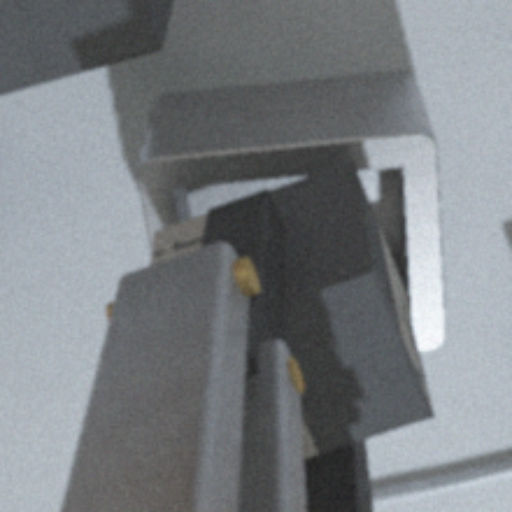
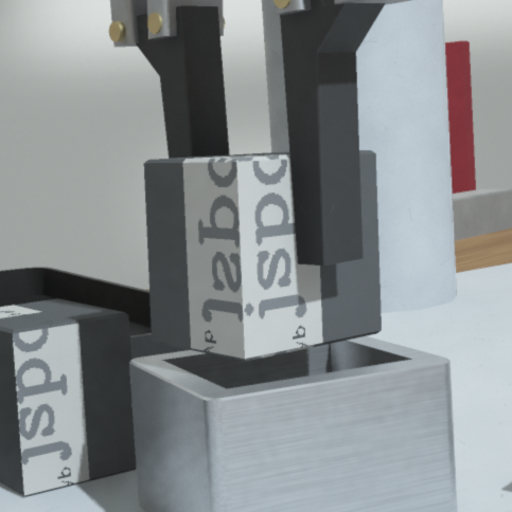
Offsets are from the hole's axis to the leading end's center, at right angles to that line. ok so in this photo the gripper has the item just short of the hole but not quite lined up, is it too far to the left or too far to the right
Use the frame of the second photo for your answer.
too far to the left
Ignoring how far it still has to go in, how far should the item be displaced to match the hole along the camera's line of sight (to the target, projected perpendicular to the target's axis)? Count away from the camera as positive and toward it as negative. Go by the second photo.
-0.7 mm
